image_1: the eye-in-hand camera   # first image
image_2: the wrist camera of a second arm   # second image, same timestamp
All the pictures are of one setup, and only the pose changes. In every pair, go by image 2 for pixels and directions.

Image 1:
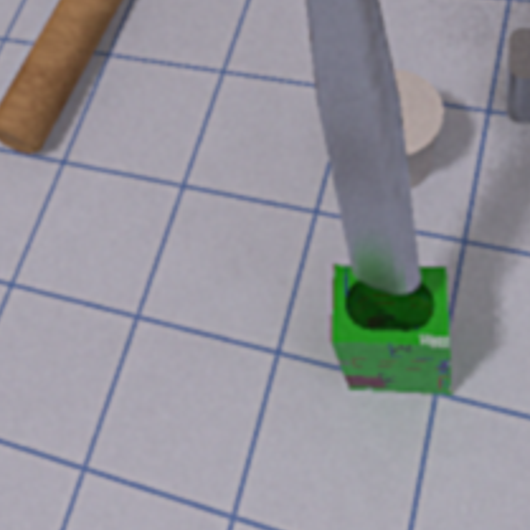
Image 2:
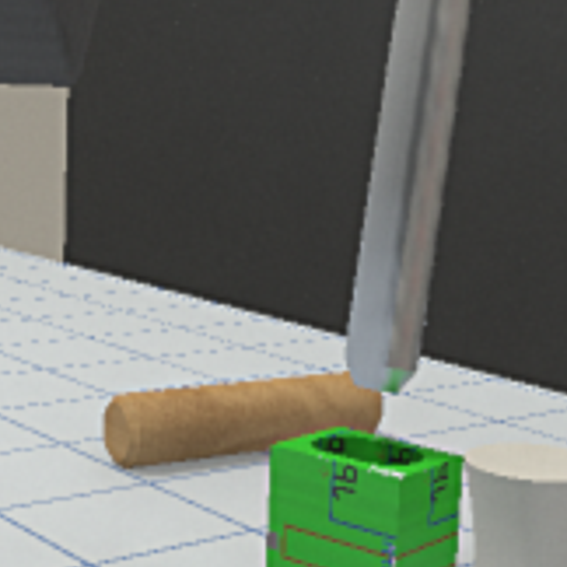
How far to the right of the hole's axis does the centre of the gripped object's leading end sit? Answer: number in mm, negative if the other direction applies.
1.0
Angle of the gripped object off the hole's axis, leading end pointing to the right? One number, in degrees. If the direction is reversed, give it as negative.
-5.3
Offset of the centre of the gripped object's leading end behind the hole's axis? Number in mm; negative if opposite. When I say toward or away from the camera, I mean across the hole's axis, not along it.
1.0
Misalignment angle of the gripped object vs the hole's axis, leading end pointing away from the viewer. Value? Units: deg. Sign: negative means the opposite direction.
-9.0
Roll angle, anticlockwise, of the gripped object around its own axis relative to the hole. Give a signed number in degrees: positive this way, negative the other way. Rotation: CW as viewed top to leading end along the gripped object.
-19.3
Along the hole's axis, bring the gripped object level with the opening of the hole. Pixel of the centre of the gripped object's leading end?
(373, 448)
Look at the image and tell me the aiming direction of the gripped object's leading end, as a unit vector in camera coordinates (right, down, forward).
[-0.15, 0.99, -0.01]

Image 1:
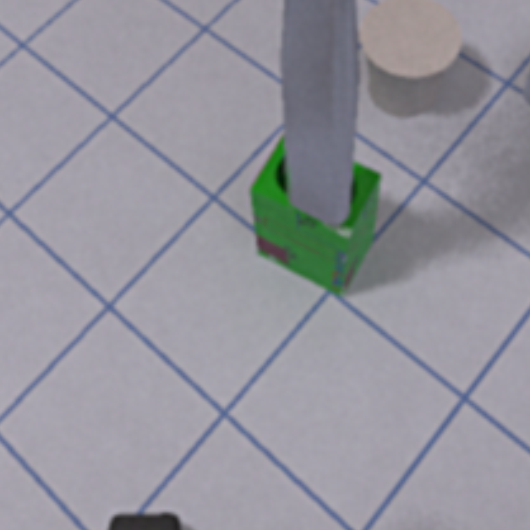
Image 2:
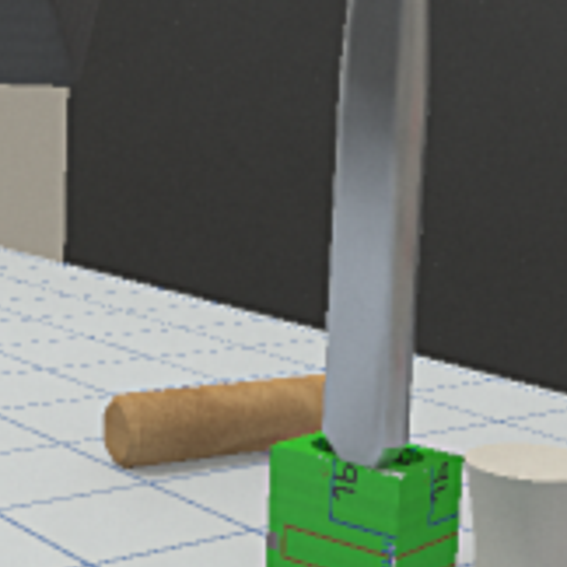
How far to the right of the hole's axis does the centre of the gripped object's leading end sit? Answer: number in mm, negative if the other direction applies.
-0.5
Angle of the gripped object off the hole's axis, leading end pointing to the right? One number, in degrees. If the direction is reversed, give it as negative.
0.0
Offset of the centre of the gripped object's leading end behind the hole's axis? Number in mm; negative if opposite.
-7.2
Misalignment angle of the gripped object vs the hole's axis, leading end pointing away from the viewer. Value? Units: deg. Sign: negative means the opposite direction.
0.0
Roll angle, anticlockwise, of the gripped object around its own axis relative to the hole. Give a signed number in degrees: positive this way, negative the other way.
-1.3
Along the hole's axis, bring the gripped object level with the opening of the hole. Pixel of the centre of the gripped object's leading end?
(363, 462)
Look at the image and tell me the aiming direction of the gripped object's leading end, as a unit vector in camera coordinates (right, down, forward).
[-0.05, 0.99, 0.14]

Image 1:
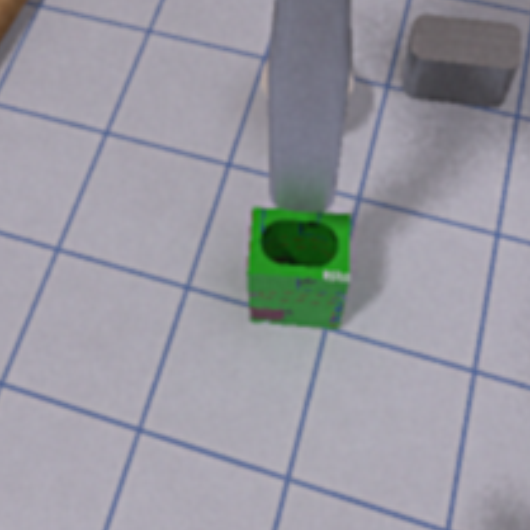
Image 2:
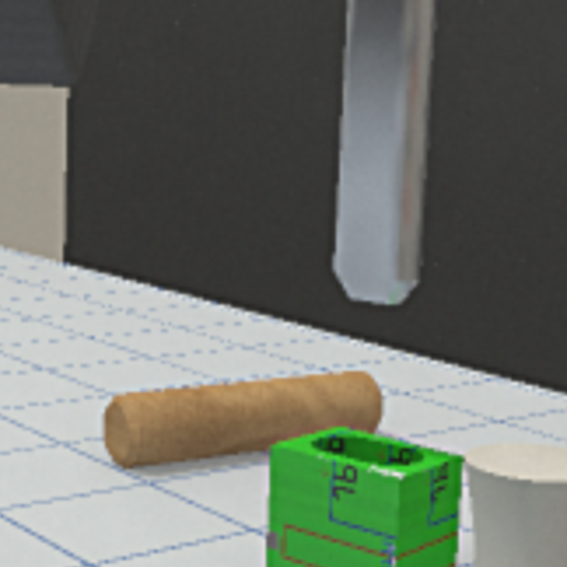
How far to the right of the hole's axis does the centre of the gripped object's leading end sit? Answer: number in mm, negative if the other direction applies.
0.0
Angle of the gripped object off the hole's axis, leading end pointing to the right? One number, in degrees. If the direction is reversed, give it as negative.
0.0
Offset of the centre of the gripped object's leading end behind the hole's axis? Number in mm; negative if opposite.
0.0
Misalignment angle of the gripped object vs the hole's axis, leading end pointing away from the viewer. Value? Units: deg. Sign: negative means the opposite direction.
0.0
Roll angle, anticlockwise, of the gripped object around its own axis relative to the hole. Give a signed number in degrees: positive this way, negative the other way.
0.0
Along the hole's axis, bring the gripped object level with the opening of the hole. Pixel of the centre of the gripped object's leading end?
(367, 450)
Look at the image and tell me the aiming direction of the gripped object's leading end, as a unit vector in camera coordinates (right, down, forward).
[-0.05, 0.99, 0.14]

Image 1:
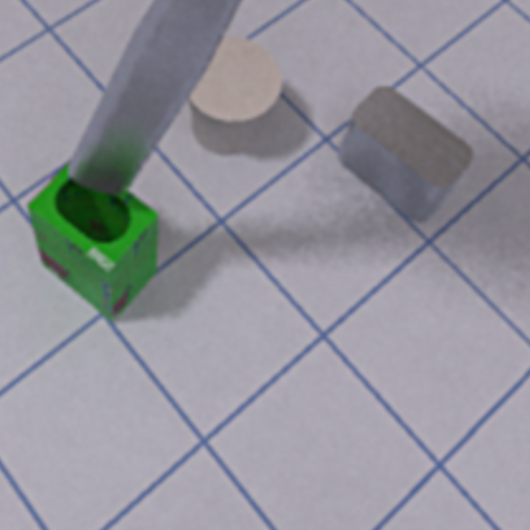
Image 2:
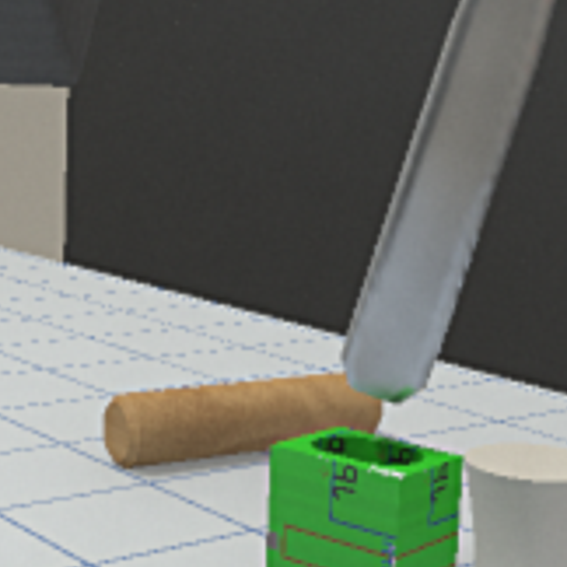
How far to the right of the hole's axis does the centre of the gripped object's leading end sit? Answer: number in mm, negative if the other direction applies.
0.8
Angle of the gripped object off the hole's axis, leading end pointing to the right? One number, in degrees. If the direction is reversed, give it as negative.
-15.3
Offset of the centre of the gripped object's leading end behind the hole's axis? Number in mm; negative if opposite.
3.4
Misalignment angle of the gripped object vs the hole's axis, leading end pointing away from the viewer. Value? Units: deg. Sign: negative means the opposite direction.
0.3
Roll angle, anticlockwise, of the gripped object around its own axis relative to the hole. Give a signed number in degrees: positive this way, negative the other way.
27.6
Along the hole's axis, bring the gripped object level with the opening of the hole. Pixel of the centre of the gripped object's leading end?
(372, 445)
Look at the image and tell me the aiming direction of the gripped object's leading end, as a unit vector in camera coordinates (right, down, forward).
[-0.31, 0.94, 0.15]
